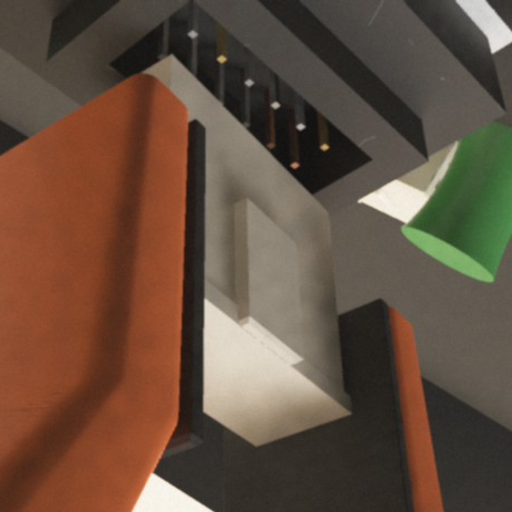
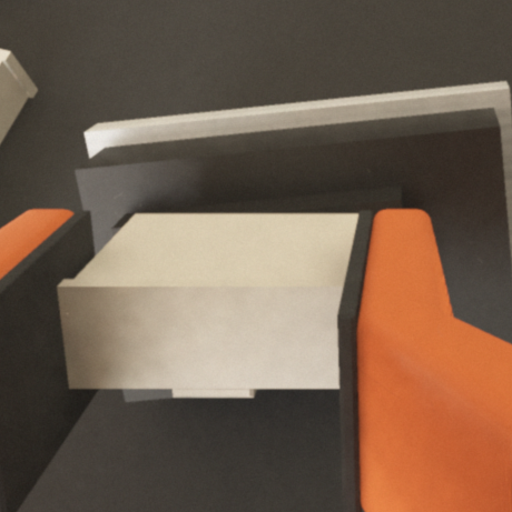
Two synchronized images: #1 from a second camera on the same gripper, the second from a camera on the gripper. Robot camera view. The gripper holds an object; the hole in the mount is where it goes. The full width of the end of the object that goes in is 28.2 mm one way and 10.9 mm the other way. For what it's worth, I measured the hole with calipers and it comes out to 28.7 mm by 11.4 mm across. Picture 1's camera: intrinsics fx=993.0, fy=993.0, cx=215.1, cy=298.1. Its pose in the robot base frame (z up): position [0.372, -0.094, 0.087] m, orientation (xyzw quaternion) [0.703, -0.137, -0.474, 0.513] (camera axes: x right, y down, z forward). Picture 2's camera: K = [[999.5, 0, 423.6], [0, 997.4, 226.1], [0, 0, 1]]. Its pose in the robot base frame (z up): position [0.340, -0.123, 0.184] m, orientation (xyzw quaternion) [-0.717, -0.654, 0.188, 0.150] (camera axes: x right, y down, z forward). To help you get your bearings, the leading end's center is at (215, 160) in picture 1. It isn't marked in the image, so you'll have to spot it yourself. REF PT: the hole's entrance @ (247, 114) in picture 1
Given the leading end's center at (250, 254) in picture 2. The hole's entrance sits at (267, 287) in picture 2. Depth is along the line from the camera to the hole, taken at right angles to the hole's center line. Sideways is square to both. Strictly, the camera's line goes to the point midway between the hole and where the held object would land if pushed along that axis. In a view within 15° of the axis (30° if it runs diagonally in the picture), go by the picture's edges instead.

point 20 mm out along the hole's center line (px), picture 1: (251, 265)
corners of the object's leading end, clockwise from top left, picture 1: (86, 103), (171, 52), (328, 210), (249, 246)
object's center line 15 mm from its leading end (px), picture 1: (214, 271)
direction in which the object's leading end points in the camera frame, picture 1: [0.00, -0.81, 0.59]
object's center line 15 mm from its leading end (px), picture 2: (228, 298)
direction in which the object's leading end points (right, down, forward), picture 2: [0.00, -0.31, 0.95]
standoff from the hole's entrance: 2.3 mm
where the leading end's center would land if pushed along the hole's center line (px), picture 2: (253, 248)
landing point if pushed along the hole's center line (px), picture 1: (215, 144)
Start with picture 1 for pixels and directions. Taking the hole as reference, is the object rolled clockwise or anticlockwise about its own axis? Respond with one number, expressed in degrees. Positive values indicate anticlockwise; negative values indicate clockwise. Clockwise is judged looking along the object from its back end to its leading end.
-6
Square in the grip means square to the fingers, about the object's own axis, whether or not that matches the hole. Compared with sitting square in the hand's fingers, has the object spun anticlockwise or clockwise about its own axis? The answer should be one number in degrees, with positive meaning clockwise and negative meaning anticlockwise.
0
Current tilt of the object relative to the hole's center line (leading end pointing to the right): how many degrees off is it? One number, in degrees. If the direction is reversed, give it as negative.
0
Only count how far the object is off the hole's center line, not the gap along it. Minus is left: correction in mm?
3.5 mm
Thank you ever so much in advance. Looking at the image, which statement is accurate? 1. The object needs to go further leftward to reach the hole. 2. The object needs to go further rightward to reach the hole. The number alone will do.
2
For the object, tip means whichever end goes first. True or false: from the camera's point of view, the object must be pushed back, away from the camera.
False
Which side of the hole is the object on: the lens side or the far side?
the far side
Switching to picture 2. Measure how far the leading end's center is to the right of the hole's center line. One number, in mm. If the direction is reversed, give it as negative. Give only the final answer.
-3.7
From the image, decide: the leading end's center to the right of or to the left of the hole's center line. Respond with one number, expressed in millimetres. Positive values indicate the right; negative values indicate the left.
-3.7
